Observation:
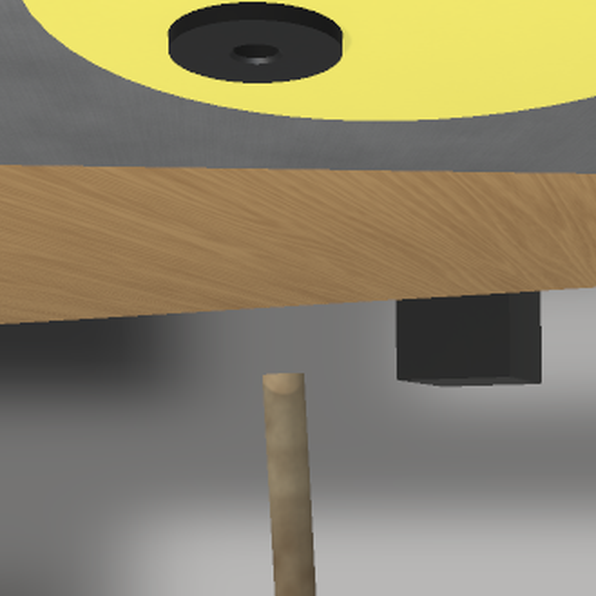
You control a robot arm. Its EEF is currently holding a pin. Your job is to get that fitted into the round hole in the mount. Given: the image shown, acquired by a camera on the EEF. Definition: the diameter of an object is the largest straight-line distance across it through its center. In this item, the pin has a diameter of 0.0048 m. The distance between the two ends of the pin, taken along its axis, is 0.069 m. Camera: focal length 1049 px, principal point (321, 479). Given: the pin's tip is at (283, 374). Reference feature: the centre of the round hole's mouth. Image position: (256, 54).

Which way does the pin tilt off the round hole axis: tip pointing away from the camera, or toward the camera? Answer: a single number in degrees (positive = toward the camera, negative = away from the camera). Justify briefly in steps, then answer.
Tip at (283, 374)
20 mm back along its center line: (292, 547)
If it were straight, that would be at (285, 548)
The difference has a component of 0.4 px away from the camera
At about 0.95 px/mm, that's 0.4 / 0.95 = 0.4 mm
Its back end leans asin(0.4 / 20) = 1° that way, so its tip points toward the camera
So: 1

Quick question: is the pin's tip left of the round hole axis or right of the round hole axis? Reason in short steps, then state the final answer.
Tip at (283, 374), round hole at (256, 54)
Gap along the axis ≈ 37.0 mm
Pushed straight in, it lands at (278, 45)
Its miss has a component of 22.7 px right
Scale that way ≈ 8.78 px/mm
Offset = 22.7 / 8.78 = 2.6 mm
So: right

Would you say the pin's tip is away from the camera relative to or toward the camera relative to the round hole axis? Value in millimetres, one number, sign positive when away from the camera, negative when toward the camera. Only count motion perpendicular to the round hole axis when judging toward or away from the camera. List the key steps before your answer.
Tip at (283, 374), round hole at (256, 54)
Gap along the axis ≈ 37.0 mm
Pushed straight in, it lands at (278, 45)
Its miss has a component of 9.4 px toward the camera
Scale that way ≈ 3.22 px/mm
Offset = 9.4 / 3.22 = 2.9 mm
So: -2.9

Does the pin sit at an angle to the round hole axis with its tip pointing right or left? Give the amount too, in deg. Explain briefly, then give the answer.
Tip at (283, 374)
20 mm back along its center line: (292, 547)
If it were straight, that would be at (285, 548)
The difference has a component of 7.3 px right
At about 8.68 px/mm, that's 7.3 / 8.68 = 0.8 mm
Its back end leans asin(0.8 / 20) = 2° that way, so its tip points left
So: left, 2°
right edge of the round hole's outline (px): (279, 54)
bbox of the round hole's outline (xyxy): [232, 45, 279, 62]
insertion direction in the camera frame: [-0.01, -1.00, -0.04]
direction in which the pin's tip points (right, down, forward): [-0.05, -1.00, -0.06]
